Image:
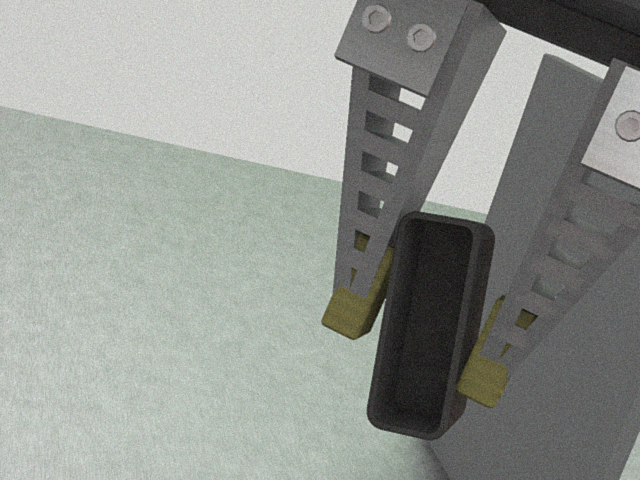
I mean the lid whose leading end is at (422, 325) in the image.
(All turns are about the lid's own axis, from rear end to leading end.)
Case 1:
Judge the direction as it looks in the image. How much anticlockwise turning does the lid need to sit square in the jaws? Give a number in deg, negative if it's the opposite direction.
-15

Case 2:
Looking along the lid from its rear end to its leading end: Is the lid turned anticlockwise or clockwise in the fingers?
clockwise
